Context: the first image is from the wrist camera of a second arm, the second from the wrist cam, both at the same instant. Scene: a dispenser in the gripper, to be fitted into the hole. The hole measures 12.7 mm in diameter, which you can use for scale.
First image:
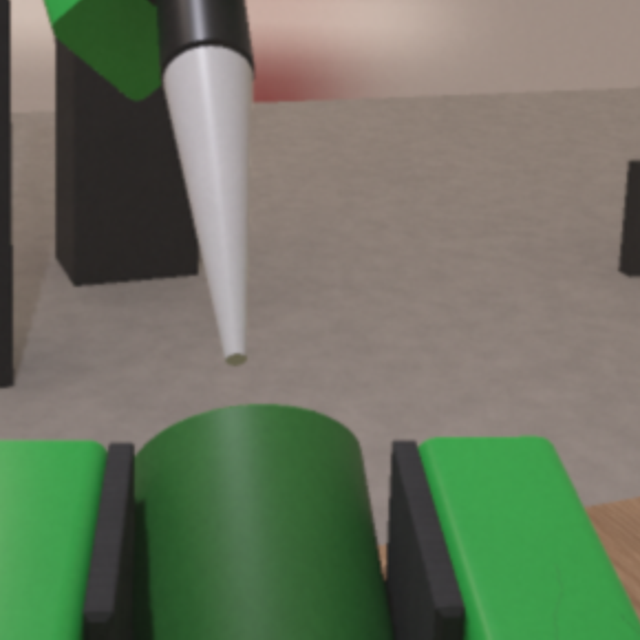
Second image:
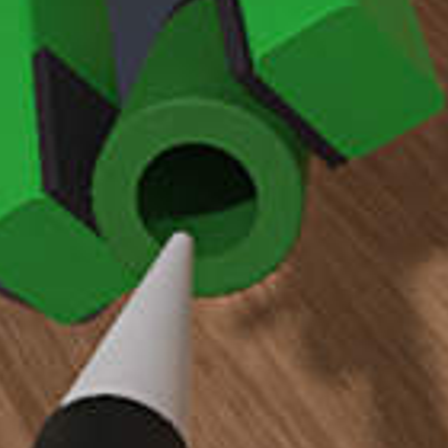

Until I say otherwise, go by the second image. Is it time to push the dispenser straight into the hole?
Yes. It's lined up and straight, so slide it straight in.
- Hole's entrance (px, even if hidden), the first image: (246, 464)
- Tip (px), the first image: (236, 359)
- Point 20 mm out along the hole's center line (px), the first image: (229, 292)
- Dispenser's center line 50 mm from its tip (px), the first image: (203, 34)
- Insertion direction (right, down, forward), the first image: [0.10, 0.70, -0.71]
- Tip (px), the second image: (181, 243)
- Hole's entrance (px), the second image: (196, 200)
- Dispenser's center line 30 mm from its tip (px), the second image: (136, 389)
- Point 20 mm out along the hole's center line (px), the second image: (172, 281)
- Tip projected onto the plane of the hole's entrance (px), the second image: (195, 199)
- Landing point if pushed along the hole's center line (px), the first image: (246, 463)
